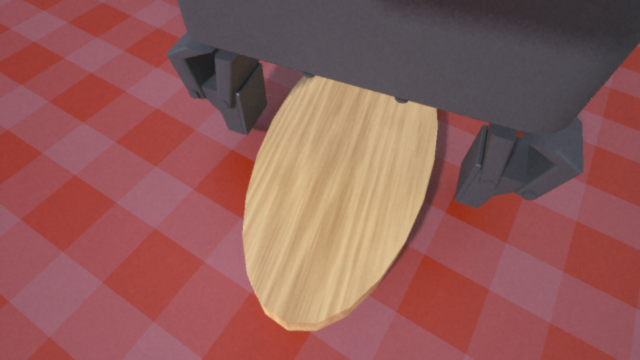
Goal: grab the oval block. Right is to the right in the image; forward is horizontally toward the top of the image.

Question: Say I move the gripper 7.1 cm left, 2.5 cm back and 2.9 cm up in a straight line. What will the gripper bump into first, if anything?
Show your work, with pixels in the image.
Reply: Path of the gripper's tip: [352, 148] to [178, 150]
Height above the table: 0.9 cm to 3.8 cm
Nothing is in the way.
Answer: Nothing
